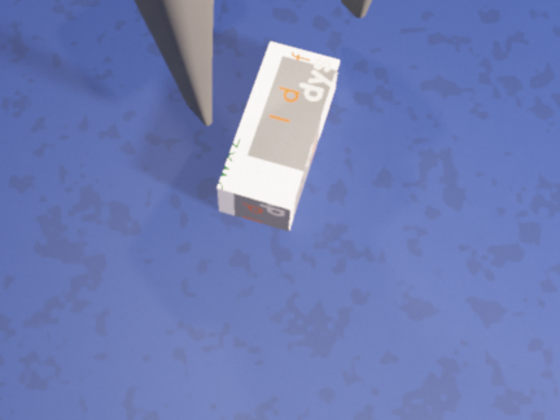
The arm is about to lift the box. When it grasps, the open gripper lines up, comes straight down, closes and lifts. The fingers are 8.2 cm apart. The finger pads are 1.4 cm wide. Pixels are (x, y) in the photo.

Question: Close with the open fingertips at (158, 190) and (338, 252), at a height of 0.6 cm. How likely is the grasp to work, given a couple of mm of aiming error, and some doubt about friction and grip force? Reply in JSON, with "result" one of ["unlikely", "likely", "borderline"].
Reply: {"result": "borderline"}
